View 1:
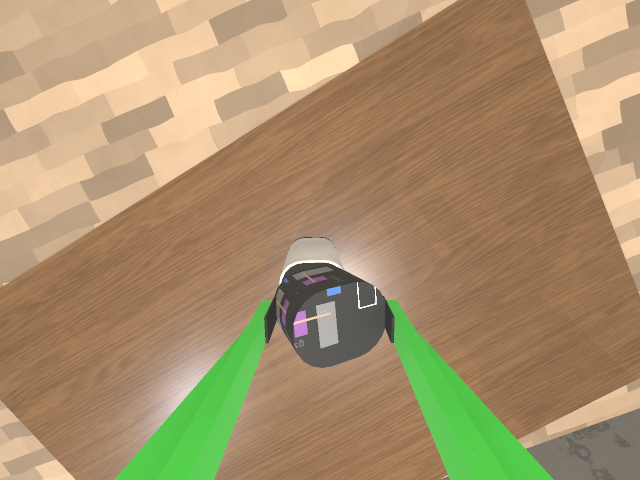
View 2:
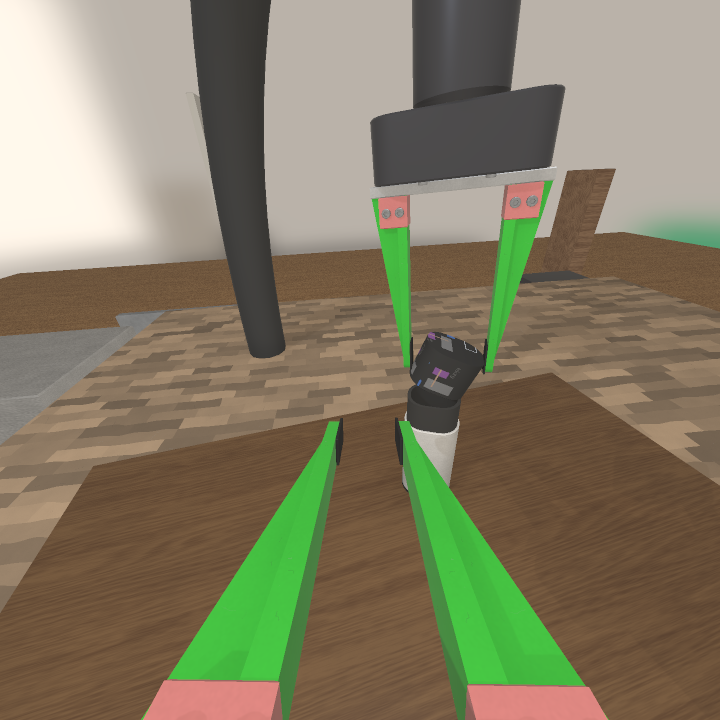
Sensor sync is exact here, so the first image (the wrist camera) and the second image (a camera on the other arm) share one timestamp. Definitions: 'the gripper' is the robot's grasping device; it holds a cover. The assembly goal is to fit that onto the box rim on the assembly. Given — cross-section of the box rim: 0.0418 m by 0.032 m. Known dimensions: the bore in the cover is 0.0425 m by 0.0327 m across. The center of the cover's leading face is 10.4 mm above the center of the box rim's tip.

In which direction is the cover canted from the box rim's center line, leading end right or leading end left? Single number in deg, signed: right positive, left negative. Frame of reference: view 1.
-21
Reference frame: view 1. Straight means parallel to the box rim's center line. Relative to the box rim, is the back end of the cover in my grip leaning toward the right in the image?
Yes
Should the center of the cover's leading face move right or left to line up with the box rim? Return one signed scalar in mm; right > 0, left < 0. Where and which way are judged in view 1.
-0.5
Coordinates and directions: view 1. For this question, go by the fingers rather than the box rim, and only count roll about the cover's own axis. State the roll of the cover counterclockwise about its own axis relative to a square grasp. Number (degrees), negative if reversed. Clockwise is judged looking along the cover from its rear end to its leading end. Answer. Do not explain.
5
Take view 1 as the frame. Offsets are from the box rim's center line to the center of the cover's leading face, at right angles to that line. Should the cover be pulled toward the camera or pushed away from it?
pushed
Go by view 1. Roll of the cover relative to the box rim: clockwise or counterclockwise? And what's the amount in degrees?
Counterclockwise, 4°
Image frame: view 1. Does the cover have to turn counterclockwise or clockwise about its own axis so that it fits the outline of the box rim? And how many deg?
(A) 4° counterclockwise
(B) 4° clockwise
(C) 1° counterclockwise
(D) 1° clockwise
B
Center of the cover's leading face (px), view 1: (315, 299)
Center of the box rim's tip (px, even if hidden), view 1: (314, 300)
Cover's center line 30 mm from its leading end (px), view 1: (339, 321)
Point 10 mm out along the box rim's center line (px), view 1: (314, 307)
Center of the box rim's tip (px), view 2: (433, 395)
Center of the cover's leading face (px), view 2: (436, 381)
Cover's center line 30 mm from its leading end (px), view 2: (453, 351)
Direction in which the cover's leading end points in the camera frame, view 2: [-0.30, 0.78, 0.55]
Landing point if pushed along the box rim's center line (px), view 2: (434, 392)
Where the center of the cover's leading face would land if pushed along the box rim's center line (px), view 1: (314, 292)
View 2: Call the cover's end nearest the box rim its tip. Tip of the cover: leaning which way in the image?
Left
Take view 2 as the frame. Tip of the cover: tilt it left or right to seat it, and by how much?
Right by 21°
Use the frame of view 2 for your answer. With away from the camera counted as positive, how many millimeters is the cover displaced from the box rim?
4.9 mm
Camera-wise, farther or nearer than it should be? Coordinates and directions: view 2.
Farther
